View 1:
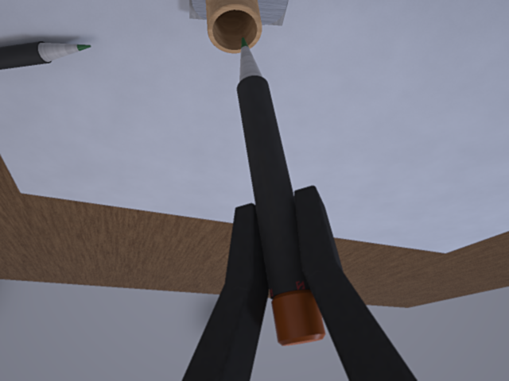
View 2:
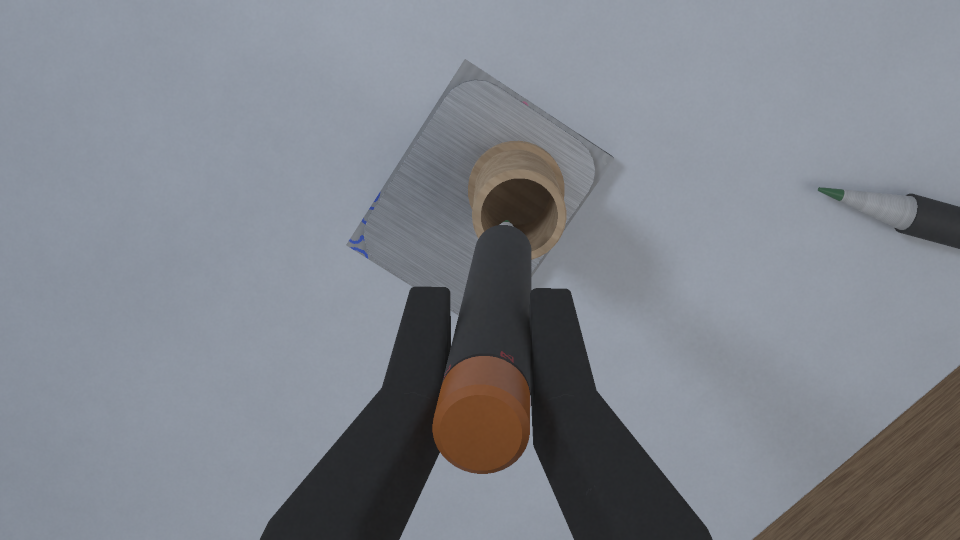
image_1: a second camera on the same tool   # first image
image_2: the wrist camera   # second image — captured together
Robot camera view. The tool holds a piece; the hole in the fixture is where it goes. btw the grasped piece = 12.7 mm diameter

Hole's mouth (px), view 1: [235, 31]
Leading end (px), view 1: [243, 38]
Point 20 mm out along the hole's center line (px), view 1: [238, 62]
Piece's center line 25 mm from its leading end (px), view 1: [250, 79]
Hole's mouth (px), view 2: [519, 216]
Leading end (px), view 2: [506, 222]
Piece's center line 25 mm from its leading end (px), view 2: [503, 247]
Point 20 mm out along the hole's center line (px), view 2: [521, 234]
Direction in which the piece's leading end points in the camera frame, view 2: [0.06, -0.27, 0.96]
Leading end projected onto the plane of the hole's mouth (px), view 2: [506, 216]
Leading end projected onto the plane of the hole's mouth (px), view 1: [241, 27]

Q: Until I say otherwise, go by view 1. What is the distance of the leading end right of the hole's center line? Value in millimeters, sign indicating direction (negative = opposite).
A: 3.1

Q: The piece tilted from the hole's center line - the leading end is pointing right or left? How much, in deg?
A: 2.3° left

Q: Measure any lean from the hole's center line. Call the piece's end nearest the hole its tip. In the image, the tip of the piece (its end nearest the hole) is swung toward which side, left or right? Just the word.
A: left

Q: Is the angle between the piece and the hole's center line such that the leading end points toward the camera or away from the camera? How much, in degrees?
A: 0.7° away

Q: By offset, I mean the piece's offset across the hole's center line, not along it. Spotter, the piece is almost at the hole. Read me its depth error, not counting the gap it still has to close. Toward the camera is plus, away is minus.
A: +1.1 mm

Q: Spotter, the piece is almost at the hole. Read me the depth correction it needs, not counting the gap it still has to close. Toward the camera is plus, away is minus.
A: -1.1 mm

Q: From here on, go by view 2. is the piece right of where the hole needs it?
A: no

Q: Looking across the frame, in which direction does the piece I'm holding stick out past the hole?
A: To the left.

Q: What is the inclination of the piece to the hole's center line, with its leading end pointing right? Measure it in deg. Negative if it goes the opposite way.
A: 2.4

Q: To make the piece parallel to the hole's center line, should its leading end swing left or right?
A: Left
